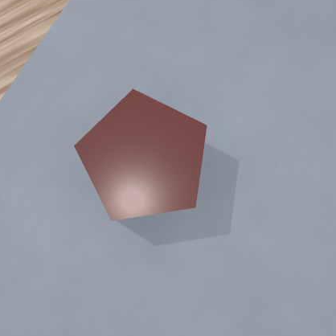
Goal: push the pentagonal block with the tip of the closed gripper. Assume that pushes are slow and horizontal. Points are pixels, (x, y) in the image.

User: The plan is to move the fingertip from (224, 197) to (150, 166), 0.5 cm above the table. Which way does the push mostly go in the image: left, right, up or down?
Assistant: left

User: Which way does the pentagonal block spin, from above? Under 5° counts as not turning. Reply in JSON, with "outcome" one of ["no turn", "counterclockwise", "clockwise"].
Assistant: {"outcome": "no turn"}
